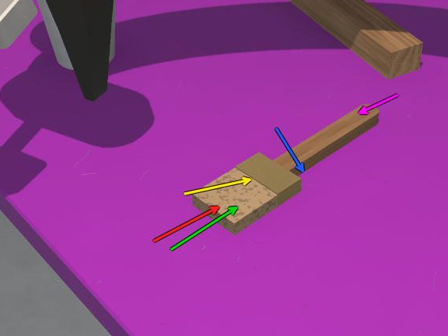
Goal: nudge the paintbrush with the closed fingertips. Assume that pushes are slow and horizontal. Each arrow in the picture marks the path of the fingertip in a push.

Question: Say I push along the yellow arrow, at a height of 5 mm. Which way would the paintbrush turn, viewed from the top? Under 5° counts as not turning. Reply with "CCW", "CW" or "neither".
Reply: CCW
